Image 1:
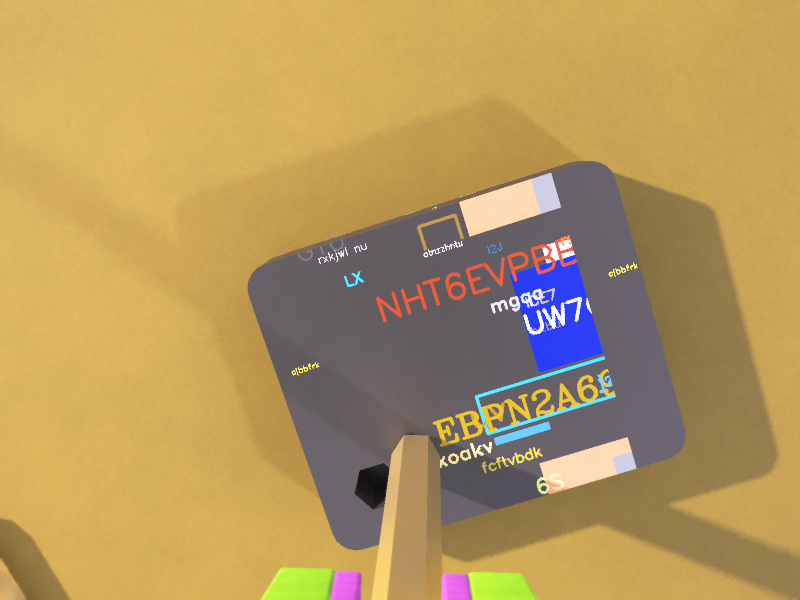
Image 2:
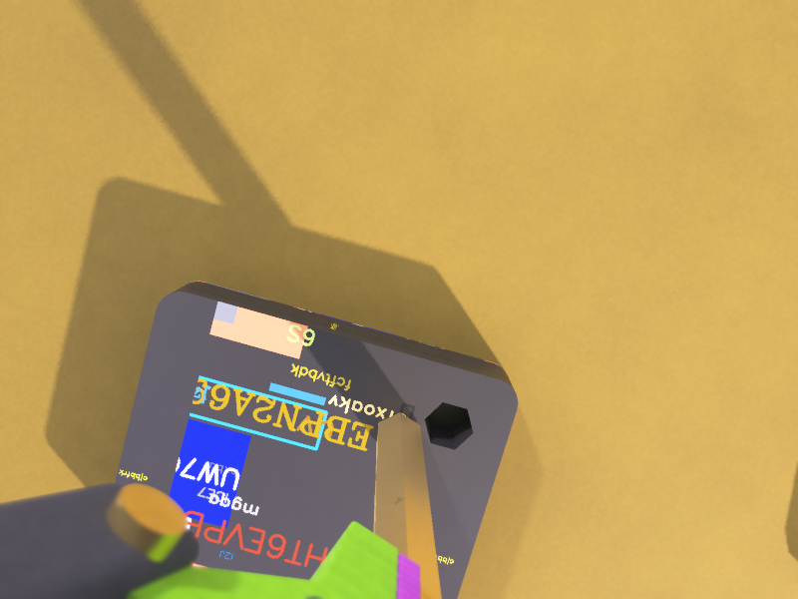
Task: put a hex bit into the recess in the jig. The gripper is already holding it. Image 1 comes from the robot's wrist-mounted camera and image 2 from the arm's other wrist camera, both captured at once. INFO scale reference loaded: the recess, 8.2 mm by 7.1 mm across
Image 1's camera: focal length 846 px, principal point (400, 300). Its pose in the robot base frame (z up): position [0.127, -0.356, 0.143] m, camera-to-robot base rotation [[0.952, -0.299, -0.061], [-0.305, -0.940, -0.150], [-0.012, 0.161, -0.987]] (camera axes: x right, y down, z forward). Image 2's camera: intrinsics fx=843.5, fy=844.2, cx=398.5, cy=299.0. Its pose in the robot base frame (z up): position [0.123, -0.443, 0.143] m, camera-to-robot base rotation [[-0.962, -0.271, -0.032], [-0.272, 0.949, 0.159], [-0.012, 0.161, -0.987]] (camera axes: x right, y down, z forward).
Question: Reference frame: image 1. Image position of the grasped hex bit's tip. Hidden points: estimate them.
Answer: (415, 454)

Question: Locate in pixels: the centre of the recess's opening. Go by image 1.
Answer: (378, 486)

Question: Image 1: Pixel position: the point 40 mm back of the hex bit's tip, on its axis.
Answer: (408, 575)

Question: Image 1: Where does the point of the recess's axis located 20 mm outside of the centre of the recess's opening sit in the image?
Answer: (373, 540)

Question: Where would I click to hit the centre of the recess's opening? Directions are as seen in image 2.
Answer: (448, 426)

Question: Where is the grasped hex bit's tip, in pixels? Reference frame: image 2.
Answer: (398, 434)

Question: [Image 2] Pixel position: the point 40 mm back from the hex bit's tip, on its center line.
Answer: (403, 548)

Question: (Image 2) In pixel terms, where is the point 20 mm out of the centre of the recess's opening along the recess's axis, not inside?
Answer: (455, 471)

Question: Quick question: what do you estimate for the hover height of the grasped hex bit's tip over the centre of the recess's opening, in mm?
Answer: 0.2 mm

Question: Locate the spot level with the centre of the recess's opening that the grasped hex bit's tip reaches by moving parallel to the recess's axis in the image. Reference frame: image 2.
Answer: (398, 434)

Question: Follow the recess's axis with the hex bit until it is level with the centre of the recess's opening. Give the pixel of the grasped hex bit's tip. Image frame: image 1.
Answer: (415, 453)

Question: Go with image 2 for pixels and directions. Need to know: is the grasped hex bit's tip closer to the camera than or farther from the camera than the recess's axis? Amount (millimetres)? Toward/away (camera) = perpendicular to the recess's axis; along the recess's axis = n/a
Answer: Farther, 0.9 mm

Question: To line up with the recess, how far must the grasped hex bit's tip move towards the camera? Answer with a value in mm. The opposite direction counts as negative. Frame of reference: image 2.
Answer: 0.9

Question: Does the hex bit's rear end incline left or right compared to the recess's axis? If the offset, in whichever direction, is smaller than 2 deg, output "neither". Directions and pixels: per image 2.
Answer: neither

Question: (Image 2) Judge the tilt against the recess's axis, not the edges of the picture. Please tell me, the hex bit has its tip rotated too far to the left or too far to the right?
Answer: Too far to the left.

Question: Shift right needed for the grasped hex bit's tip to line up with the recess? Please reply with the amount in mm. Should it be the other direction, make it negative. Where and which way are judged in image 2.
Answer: 8.2

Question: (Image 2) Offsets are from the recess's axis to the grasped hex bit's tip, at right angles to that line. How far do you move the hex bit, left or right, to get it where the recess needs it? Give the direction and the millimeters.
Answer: 8.2 mm right

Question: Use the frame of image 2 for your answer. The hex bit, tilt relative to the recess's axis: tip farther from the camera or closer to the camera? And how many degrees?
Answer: 0 deg

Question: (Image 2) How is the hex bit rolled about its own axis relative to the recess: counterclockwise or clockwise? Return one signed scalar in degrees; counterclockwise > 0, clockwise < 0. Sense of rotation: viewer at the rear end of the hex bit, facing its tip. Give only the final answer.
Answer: -19

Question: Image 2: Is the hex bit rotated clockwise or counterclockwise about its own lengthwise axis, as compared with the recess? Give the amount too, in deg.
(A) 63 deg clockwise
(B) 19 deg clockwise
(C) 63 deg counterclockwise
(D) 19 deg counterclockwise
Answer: B

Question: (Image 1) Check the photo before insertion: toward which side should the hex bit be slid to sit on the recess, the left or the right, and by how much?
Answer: The left, 5.8 mm
